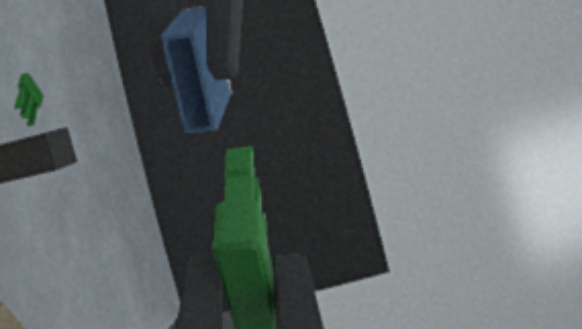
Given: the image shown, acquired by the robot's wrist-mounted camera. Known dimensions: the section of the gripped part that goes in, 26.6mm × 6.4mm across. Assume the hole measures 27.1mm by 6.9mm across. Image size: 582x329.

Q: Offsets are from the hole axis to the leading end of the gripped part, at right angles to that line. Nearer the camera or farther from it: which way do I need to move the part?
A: Nearer the camera.

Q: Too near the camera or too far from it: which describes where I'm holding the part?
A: Too far from it.

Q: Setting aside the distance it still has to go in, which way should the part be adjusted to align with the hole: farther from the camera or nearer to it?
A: Nearer

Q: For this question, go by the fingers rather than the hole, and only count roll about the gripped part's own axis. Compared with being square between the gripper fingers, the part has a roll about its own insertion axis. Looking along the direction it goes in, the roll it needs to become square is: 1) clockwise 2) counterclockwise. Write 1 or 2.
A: 1

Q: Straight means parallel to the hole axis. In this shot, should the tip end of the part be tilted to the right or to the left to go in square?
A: It should be tilted to the right.

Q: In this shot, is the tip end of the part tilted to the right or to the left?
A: It's tilted to the left.

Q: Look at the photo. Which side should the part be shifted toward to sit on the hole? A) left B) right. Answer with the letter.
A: A

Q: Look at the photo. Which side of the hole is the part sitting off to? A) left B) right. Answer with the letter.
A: B

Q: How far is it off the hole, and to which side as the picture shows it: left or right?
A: 24.2 mm to the right
